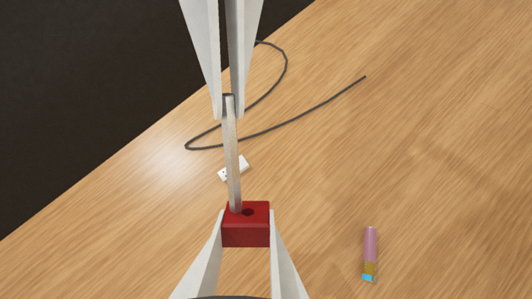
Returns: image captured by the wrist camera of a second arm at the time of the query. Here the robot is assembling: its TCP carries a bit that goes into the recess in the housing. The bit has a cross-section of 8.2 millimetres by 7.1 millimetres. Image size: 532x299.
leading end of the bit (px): (236,209)
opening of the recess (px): (247,212)
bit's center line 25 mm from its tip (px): (233,175)
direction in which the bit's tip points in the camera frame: [0.01, 0.89, 0.45]
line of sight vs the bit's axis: 49°
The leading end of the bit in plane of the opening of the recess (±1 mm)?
yes
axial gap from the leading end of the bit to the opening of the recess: 0.001 m
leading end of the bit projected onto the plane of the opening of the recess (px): (236,210)
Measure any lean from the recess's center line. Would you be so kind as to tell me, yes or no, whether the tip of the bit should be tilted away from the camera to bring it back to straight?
No
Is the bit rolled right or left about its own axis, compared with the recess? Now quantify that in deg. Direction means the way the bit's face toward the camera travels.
Can't tell exactly from this view: probably between 6° left and 23° right. I'd look again from closer, or from another side.
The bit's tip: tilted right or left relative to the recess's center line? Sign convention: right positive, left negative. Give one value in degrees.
+1
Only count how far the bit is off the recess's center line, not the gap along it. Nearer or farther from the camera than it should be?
farther
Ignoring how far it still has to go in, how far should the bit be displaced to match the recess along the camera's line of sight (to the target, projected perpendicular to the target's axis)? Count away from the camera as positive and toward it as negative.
-2 mm
